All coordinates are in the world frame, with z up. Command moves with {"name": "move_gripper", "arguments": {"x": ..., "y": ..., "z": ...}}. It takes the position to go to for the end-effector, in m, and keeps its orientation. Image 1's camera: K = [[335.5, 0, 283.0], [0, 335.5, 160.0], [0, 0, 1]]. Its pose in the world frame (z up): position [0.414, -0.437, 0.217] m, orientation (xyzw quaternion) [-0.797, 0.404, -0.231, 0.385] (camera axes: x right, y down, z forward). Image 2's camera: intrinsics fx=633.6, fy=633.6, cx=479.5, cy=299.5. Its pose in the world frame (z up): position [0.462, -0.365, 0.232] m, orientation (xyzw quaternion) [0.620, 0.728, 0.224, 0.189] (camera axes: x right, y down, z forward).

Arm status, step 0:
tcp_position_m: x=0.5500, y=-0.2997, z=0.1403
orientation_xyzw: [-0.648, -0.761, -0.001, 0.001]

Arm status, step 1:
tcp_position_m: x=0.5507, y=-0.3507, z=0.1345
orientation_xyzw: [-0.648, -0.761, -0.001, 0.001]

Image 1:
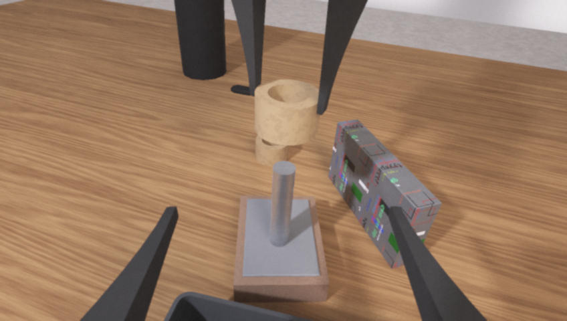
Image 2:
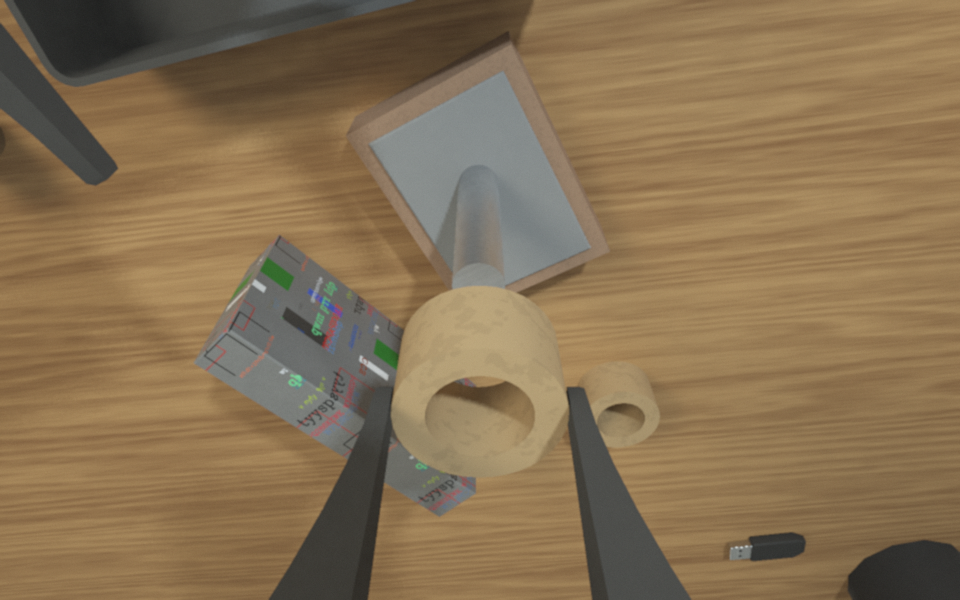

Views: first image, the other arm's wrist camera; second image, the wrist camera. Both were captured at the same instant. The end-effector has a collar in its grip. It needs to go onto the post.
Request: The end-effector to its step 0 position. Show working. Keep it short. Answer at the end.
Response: Now at x=0.5507, y=-0.3507, z=0.1345
Move by x=-0.0007, y=0.0510, z=0.0058
x: 0.5507 - 0.0007 = 0.5500
y: -0.3507 + 0.0510 = -0.2997
z: 0.1345 + 0.0058 = 0.1403
Answer: {"name": "move_gripper", "arguments": {"x": 0.5500, "y": -0.2997, "z": 0.1403}}

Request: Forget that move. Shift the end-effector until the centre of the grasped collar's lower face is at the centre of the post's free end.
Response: {"name": "move_gripper", "arguments": {"x": 0.5519, "y": -0.3507, "z": 0.1056}}
